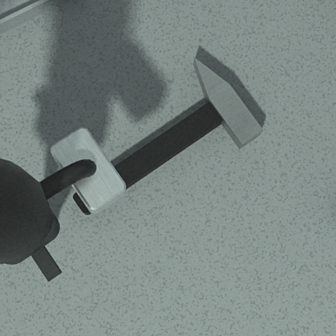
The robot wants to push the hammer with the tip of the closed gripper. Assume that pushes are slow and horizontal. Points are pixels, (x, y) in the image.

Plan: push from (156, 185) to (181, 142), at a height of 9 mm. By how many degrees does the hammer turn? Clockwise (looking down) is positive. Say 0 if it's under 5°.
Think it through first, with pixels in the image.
In the image, it goes mostly up.
The center of mass is at (220, 113).
The push's line passes left of the center of mass.
Pushing up, left of the center of mass, turns it clockwise.
Answer: 13
